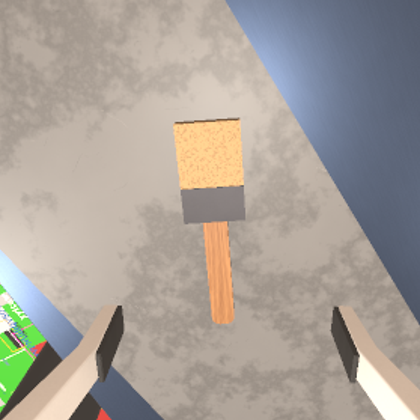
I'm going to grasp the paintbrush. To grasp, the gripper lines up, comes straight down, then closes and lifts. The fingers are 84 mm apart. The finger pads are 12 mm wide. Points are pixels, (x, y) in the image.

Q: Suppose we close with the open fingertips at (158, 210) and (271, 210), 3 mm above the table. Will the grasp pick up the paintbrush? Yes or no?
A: Yes
